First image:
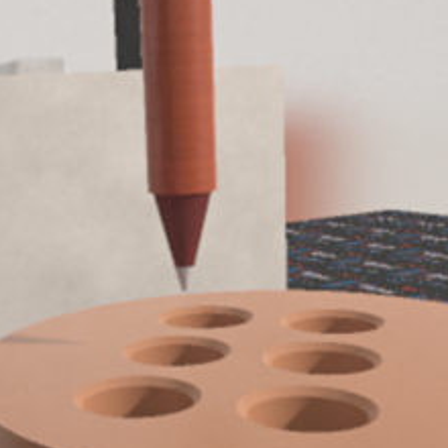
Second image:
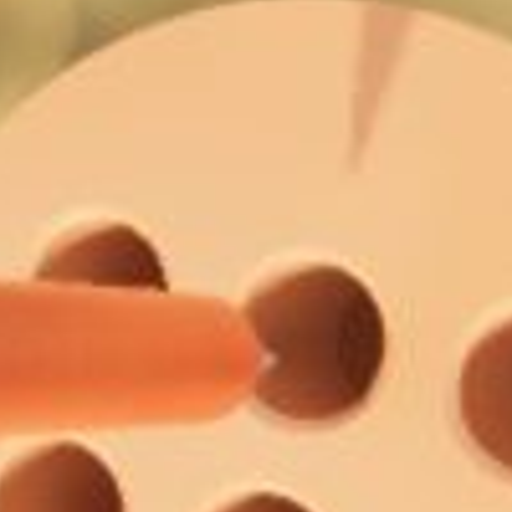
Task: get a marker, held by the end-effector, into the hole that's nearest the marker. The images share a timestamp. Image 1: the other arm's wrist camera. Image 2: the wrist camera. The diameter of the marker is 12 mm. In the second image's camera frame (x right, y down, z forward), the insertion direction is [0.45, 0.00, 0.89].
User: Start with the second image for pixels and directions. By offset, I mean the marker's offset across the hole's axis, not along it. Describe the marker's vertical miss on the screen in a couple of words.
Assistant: Too far down
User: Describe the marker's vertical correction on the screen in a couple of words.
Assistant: Move it up
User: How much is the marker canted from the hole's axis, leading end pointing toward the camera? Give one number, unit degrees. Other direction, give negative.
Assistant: 0
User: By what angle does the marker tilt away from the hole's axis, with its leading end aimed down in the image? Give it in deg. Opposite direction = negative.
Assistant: 0
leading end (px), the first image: [185, 290]
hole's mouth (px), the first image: [176, 350]
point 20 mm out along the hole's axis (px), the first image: [172, 240]
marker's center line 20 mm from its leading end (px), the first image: [181, 177]
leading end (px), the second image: [267, 358]
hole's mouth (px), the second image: [304, 340]
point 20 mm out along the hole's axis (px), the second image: [233, 338]
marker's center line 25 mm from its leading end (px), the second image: [167, 358]
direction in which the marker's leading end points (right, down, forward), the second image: [0.45, 0.00, 0.89]
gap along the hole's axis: 11 mm
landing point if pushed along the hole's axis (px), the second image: [304, 358]
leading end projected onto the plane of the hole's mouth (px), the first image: [187, 349]
